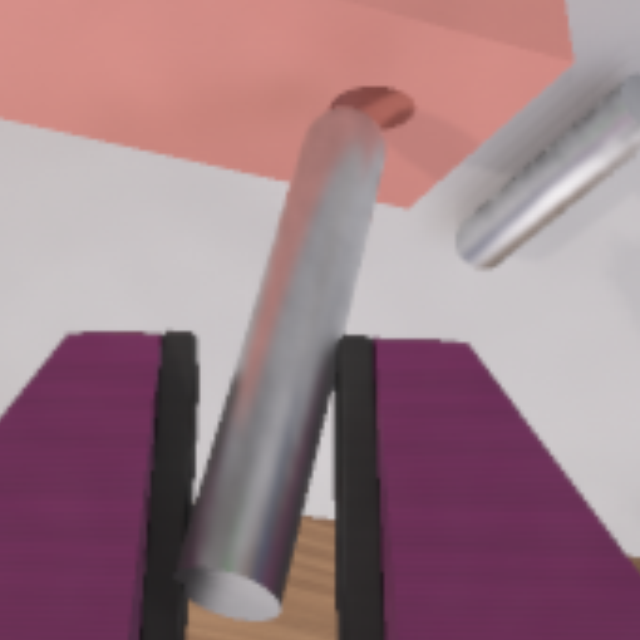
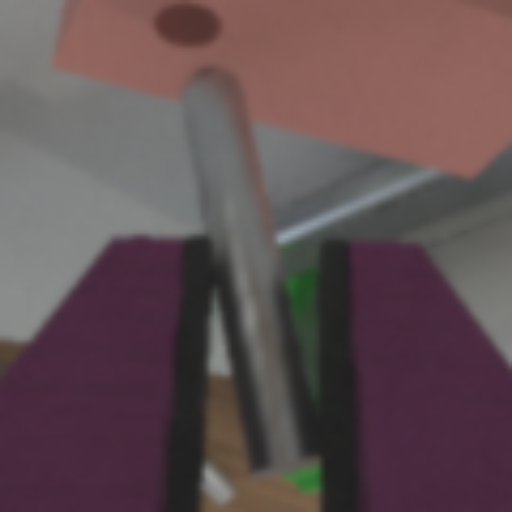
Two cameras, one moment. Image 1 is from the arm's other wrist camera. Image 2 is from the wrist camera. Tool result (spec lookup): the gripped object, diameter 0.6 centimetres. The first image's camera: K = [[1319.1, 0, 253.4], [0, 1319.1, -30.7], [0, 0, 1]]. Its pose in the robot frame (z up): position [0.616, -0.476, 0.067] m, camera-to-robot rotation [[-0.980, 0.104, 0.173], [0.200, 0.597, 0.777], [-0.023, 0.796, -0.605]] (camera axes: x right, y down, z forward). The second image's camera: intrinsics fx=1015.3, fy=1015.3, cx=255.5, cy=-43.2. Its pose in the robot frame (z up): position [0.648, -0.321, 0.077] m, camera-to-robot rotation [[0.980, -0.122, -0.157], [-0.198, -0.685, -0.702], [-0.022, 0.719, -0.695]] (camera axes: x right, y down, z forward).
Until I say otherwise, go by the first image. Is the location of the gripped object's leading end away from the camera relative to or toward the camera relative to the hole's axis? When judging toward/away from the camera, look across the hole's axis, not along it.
Toward

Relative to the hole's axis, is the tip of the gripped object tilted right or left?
Right

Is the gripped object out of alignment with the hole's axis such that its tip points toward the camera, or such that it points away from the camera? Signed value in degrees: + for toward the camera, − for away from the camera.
-11

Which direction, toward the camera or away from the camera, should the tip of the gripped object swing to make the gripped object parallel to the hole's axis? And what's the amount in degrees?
Toward, 11°
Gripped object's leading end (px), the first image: [352, 118]
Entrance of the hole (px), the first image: [372, 109]
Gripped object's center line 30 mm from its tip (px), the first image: [247, 514]
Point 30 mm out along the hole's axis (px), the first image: [388, 526]
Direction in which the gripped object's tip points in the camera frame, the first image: [0.25, -0.66, 0.71]
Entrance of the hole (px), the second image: [187, 25]
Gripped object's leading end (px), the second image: [206, 70]
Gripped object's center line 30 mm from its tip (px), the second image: [275, 405]
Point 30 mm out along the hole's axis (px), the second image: [160, 338]
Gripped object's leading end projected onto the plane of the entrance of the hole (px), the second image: [208, 47]
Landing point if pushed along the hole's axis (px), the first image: [351, 86]
